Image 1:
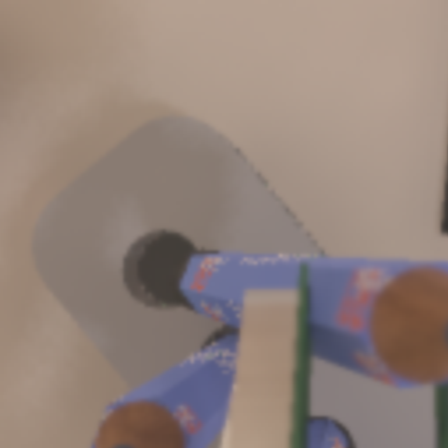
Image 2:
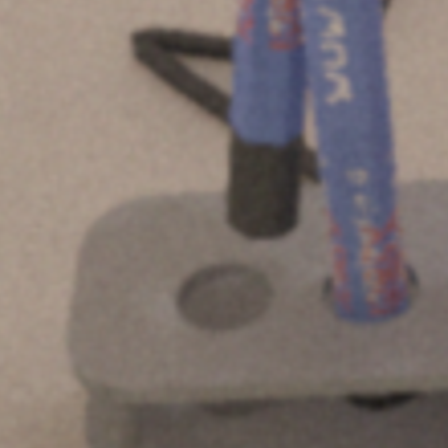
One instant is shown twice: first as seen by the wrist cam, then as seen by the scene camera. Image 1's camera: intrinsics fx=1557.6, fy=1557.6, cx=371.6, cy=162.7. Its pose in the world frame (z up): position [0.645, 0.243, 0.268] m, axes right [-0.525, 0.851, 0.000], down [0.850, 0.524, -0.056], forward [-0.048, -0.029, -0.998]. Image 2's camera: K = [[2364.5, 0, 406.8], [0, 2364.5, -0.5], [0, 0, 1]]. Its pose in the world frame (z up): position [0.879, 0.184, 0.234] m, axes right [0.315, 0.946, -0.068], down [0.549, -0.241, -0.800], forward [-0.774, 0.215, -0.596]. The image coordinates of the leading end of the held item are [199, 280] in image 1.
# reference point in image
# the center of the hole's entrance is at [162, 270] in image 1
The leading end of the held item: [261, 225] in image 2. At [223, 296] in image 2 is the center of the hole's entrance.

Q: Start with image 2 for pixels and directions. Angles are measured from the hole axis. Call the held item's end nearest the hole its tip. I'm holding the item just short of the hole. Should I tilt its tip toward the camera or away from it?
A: Away from the camera.
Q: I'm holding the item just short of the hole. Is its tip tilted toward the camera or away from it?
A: Toward the camera.
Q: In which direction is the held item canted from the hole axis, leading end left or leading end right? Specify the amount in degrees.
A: Left, 10 deg
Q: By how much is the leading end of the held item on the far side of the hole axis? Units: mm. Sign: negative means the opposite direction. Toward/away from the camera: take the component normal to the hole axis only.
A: 3
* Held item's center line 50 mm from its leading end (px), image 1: [250, 290]
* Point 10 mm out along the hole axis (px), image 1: [153, 270]
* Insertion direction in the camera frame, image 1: [0.00, 0.06, 1.00]
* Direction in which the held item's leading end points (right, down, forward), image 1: [-0.23, 0.05, 0.97]
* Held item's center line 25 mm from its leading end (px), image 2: [272, 47]
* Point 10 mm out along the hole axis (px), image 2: [214, 237]
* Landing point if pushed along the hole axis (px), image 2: [268, 271]
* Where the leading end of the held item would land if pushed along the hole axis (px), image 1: [205, 279]
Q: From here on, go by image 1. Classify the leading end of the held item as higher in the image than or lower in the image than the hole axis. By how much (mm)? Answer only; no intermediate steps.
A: Lower, 1 mm
